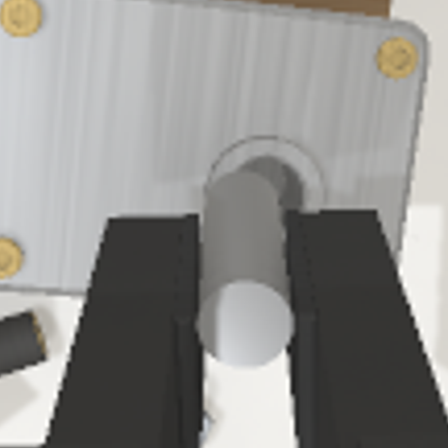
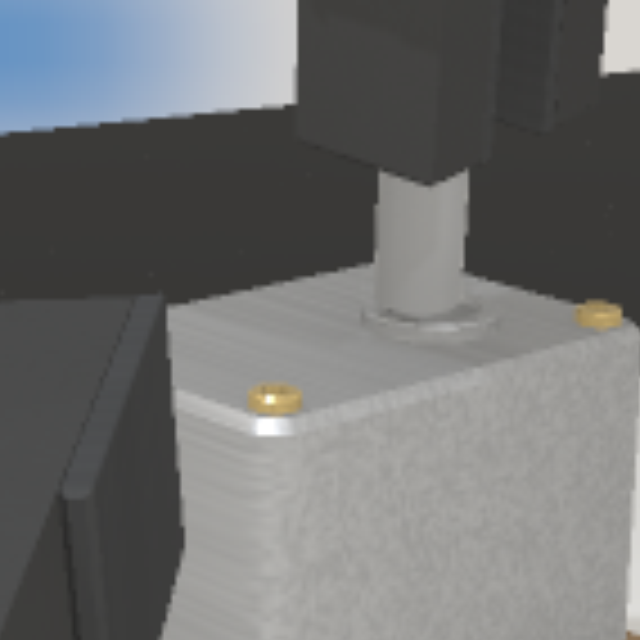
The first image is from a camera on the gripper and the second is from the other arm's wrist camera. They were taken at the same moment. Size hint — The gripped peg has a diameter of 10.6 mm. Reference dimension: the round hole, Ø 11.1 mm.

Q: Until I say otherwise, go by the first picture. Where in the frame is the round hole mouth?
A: [266, 197]
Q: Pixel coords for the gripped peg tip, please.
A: [241, 205]
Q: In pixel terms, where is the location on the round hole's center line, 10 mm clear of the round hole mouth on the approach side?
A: [278, 208]
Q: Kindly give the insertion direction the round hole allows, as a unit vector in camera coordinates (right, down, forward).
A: [-0.13, -0.24, 0.96]
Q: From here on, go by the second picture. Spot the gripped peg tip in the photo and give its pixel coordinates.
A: [417, 295]
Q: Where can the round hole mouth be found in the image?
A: [431, 306]
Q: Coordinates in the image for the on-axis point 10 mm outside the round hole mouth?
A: [433, 225]
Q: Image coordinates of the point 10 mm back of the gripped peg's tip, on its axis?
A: [421, 218]
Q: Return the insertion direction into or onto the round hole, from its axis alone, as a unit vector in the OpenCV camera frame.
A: [-0.03, 0.95, 0.32]
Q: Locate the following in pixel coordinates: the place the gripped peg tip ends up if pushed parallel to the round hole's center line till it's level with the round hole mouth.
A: [416, 313]
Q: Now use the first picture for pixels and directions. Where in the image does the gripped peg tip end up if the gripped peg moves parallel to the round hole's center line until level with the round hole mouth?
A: [239, 203]
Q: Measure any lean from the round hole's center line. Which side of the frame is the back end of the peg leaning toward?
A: Left
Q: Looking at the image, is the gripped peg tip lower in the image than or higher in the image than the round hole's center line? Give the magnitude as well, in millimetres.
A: 0.8 mm lower
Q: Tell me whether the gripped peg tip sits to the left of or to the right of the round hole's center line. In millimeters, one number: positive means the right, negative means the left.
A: -4.0
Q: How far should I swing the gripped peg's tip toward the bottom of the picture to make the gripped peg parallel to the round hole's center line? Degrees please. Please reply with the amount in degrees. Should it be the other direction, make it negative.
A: 8
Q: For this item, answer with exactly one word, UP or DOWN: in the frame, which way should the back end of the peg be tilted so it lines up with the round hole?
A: UP
